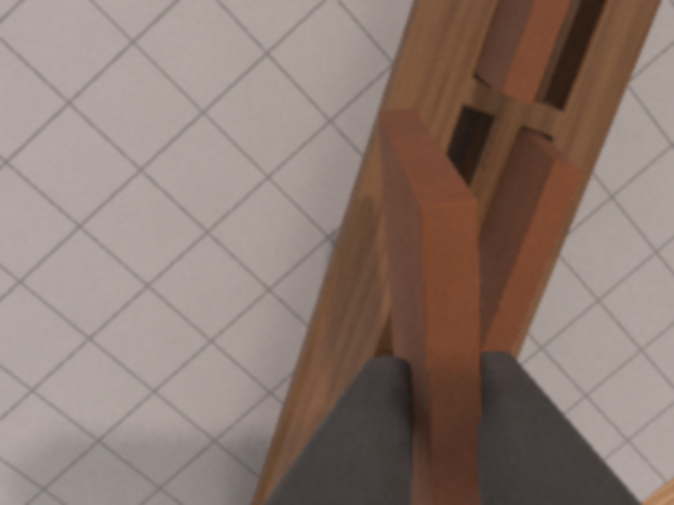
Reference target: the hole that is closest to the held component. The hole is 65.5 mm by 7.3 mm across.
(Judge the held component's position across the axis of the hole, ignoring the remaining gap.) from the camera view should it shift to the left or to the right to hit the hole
to the right
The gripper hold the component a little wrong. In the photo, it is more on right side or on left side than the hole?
Left side
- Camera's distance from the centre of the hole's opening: 18.9 cm
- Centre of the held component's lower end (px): (407, 299)
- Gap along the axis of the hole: 42.3 mm
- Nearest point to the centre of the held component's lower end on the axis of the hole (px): (444, 324)
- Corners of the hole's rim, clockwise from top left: (463, 104), (496, 117), (397, 388), (366, 380)
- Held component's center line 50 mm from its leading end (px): (451, 455)
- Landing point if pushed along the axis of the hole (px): (398, 233)
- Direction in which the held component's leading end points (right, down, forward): [-0.23, -0.38, 0.89]
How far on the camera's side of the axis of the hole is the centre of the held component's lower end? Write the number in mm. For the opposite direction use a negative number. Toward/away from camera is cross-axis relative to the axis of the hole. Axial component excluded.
5.7
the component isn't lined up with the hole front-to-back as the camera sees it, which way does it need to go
back, away from the camera
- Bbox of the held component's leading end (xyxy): [377, 108, 431, 462]
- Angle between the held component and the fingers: 8°
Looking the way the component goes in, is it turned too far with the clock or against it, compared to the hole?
Against it
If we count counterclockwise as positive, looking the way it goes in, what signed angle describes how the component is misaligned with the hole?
22°
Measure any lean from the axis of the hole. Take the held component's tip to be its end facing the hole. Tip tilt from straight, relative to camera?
3° toward the camera.
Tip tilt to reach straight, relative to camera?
3° away from the camera.
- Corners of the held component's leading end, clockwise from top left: (377, 109), (414, 108), (431, 458), (400, 462)
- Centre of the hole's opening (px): (428, 254)
